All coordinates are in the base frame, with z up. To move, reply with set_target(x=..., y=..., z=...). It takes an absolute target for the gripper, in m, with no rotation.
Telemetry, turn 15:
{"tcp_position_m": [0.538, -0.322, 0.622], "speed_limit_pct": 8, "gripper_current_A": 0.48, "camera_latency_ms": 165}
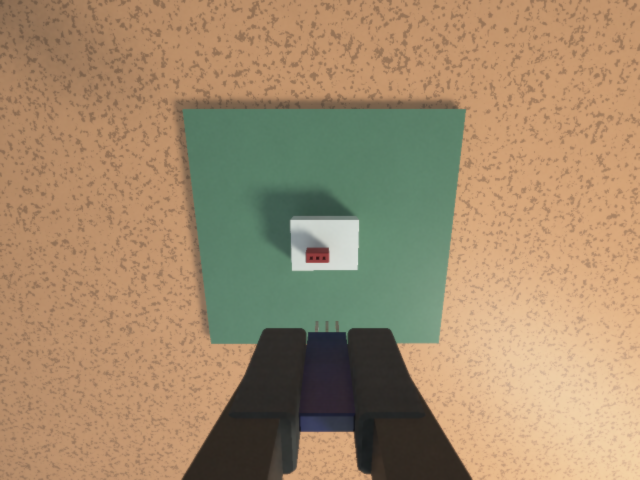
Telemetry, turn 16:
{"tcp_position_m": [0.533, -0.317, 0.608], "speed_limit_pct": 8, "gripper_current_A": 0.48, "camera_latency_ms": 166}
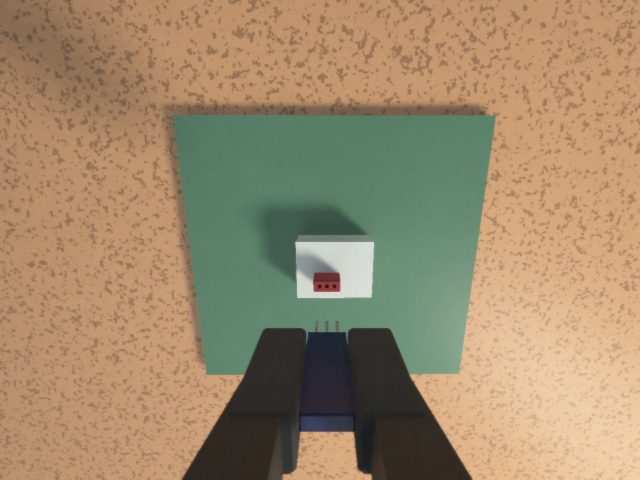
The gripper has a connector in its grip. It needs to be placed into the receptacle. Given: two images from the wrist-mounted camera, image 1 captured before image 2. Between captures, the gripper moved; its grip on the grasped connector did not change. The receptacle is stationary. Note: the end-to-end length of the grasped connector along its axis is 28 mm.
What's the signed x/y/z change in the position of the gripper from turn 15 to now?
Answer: [-0.005, 0.005, -0.014]
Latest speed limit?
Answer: 8%
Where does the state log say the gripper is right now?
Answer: [0.533, -0.317, 0.608]
